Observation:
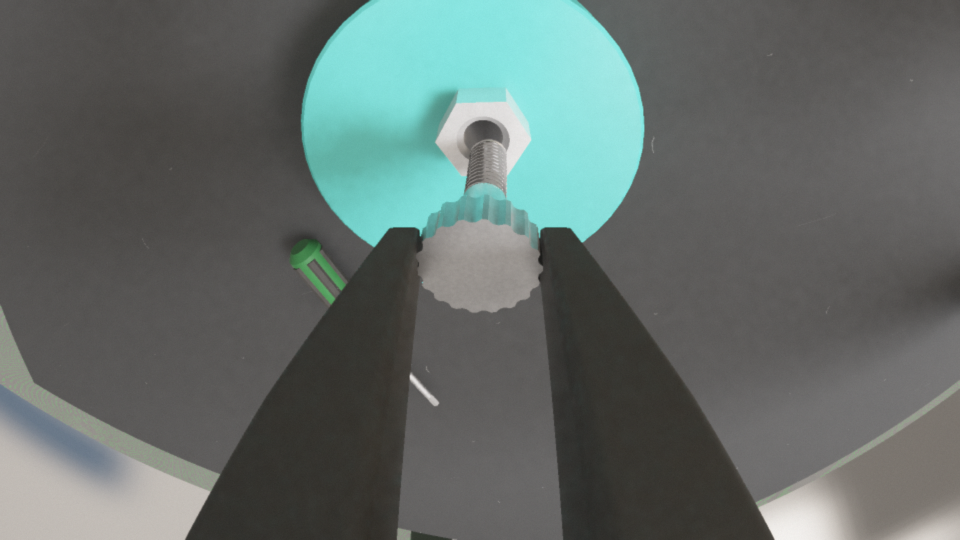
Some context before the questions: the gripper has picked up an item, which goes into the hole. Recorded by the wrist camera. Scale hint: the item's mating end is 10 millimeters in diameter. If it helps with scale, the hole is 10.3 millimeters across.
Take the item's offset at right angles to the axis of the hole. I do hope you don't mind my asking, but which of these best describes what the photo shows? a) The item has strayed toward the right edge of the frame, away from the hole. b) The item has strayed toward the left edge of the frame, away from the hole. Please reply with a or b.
a
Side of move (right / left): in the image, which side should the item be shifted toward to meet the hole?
Left
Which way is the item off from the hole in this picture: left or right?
right
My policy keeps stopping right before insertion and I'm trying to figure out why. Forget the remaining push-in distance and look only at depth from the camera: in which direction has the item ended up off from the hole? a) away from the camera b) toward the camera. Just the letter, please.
a
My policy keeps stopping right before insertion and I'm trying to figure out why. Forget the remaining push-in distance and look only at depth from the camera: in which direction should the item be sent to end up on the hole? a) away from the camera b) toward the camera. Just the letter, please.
b
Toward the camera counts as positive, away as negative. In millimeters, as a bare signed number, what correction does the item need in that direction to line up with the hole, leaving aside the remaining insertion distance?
4.1
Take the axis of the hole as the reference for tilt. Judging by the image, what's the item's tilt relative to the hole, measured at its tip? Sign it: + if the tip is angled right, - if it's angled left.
2.2°
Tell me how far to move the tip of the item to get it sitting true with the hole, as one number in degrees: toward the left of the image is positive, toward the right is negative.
2.2°
